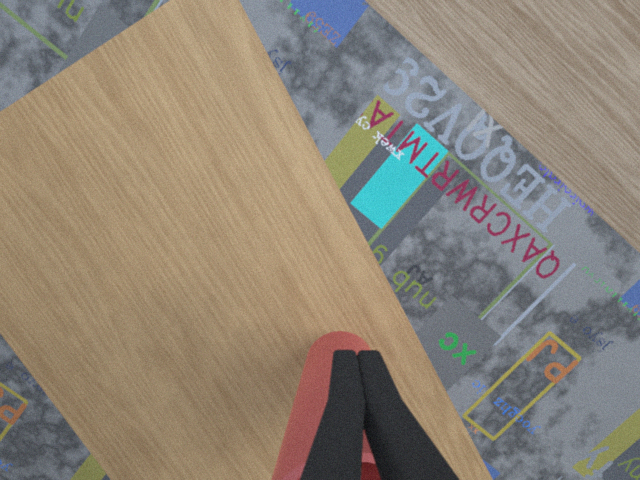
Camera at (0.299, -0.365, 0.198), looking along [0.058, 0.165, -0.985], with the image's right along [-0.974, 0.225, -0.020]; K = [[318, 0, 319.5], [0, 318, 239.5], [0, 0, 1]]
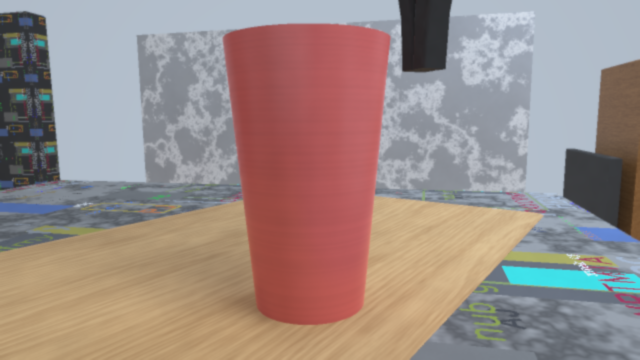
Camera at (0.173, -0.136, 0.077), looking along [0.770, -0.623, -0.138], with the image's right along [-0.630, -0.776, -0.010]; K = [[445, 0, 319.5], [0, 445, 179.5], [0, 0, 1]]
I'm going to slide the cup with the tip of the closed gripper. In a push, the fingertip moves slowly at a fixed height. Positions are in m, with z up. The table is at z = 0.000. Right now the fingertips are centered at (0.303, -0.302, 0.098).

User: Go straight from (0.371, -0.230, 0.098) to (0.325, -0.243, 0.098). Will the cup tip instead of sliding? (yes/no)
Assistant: yes
